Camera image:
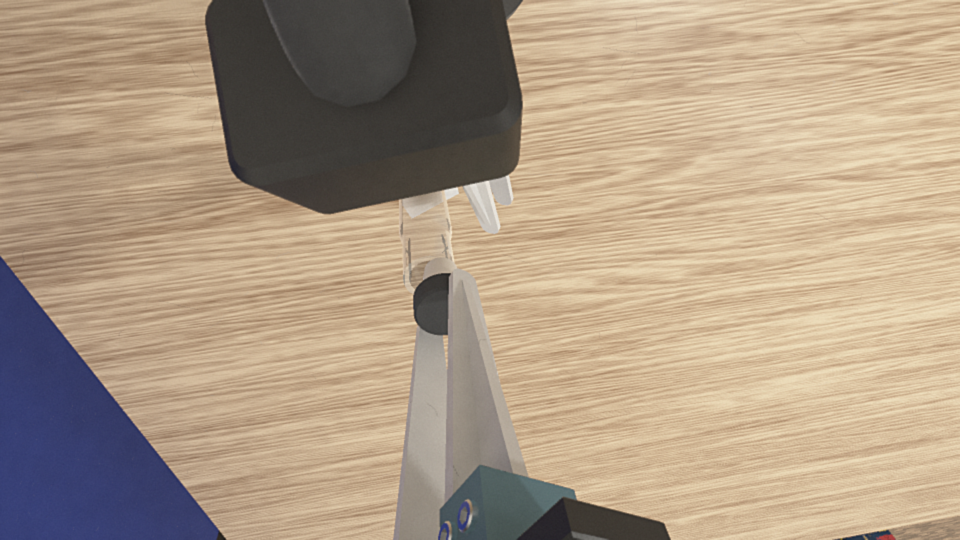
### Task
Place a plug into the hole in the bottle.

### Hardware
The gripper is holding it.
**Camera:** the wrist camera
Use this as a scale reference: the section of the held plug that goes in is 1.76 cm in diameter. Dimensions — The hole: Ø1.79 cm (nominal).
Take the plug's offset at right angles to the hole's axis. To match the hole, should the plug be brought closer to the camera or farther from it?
Farther
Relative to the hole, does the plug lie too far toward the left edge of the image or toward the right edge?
It lies too far toward the right edge.
